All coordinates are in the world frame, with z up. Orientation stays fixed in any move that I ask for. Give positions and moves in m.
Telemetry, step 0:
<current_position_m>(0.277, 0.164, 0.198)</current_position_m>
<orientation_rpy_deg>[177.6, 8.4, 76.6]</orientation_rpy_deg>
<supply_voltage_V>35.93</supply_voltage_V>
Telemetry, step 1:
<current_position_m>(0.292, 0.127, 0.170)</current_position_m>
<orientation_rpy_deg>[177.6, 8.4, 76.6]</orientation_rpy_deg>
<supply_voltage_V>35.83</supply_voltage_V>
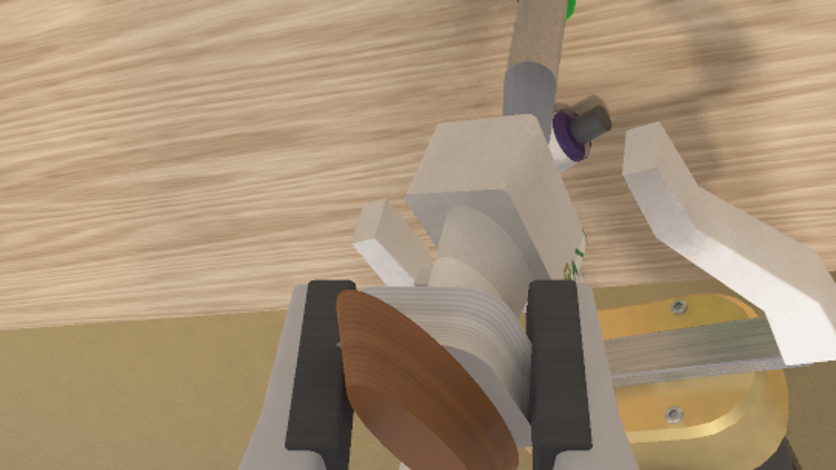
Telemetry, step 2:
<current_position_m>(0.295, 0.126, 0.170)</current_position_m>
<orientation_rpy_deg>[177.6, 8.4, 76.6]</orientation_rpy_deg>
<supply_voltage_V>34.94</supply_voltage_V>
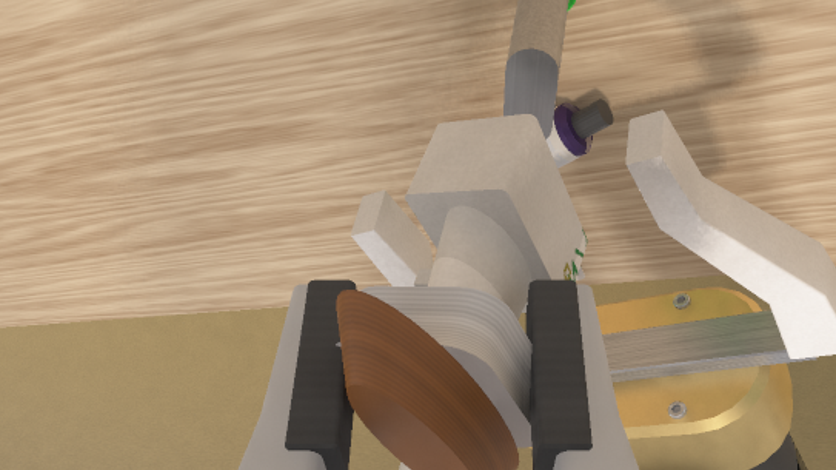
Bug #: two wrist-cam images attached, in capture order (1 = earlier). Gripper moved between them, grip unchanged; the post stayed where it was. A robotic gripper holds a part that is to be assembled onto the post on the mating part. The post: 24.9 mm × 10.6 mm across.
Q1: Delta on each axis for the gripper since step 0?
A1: (0.018, -0.038, -0.028)
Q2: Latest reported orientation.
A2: [177.6, 8.4, 76.6]
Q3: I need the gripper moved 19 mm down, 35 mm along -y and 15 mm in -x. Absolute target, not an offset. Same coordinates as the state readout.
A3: (0.280, 0.091, 0.151)
